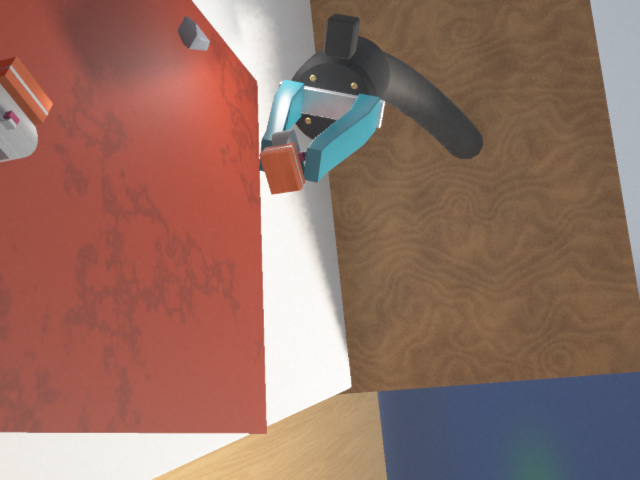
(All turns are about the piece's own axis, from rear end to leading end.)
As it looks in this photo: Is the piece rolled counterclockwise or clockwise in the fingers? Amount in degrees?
counterclockwise, 22 degrees

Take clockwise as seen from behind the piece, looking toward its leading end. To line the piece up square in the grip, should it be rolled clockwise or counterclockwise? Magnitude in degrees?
counterclockwise, 22 degrees
